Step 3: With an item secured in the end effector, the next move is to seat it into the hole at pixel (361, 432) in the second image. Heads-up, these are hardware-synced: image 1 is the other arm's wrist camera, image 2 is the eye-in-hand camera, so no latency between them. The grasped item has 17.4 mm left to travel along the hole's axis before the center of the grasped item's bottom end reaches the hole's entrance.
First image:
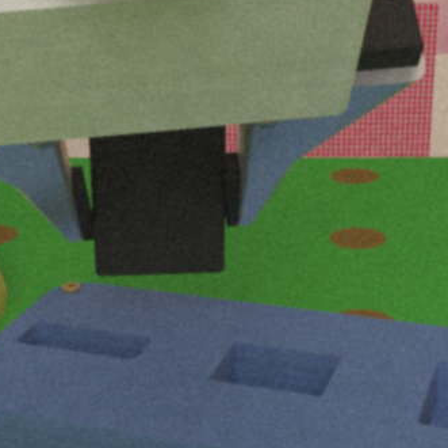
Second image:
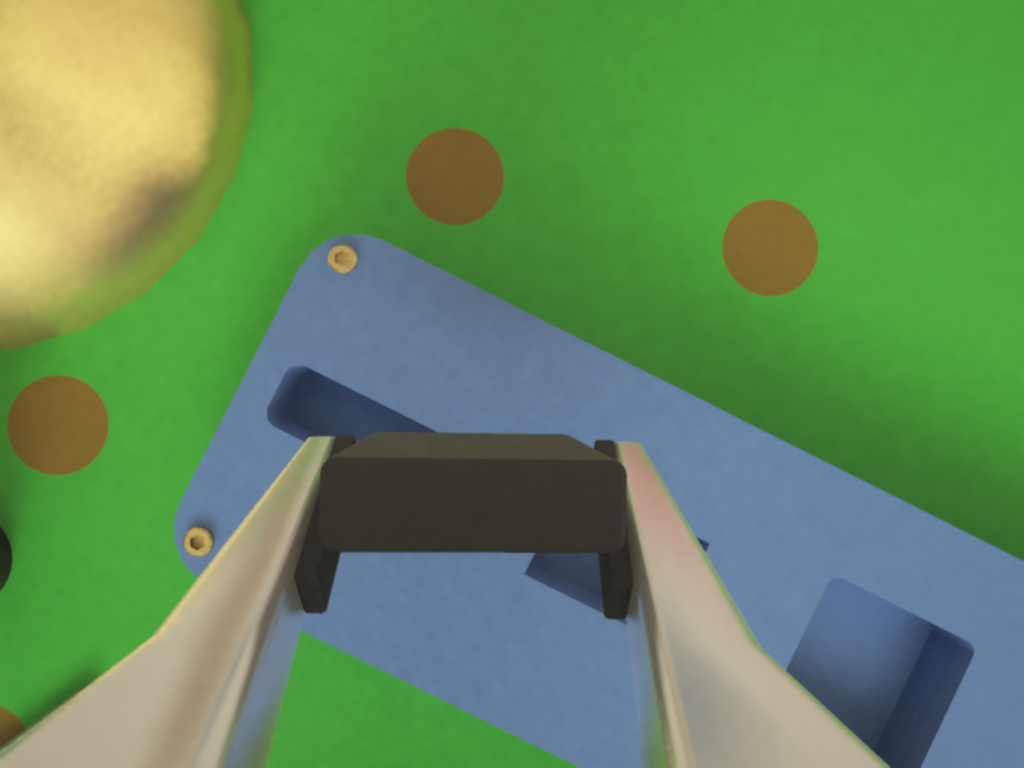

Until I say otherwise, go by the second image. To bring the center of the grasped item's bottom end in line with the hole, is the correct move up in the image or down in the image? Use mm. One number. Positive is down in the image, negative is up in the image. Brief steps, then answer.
Leading end at (472, 464), hole at (361, 432)
Gap along the axis ≈ 17.4 mm
Pushed straight in, it lands at (475, 453)
Its miss has a component of 21.3 px down in the image
Scale that way ≈ 6.46 px/mm
Offset = 21.3 / 6.46 = 3.3 mm
Answer: -3.3
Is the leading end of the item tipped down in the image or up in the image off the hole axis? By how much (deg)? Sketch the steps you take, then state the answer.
Leading end at (472, 464)
30 mm back along its center line: (475, 503)
If it were straight, that would be at (460, 497)
The difference has a component of 6.1 px down in the image
At about 11.18 px/mm, that's 6.1 / 11.18 = 0.5 mm
Its tail end leans asin(0.5 / 30) = 1° that way, so its leading end points up in the image
Answer: up, 1°
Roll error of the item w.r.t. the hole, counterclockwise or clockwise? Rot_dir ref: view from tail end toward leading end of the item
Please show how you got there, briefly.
Across its leading end, its midline runs from (371, 463) to (570, 465)
Matched to the hole, that would run from (382, 420) to (560, 507)
So it's rolled about 25° counterclockwise
Answer: counterclockwise
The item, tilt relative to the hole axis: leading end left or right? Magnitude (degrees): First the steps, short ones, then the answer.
Leading end at (472, 464)
30 mm back along its center line: (475, 503)
If it were straight, that would be at (460, 497)
The difference has a component of 14.2 px right
At about 11.17 px/mm, that's 14.2 / 11.17 = 1.3 mm
Its tail end leans asin(1.3 / 30) = 2° that way, so its leading end points left
Answer: left, 2°
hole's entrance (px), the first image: (83, 340)
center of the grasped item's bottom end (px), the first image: (159, 267)
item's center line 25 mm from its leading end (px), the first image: (157, 153)
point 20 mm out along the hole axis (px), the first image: (74, 256)
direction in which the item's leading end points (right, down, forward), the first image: [-0.01, 0.88, 0.47]
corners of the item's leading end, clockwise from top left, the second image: (372, 434), (571, 437), (569, 492), (371, 491)
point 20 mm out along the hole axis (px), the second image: (332, 440)
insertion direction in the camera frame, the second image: [-0.03, 0.02, 1.00]
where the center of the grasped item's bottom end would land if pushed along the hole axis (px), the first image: (164, 340)
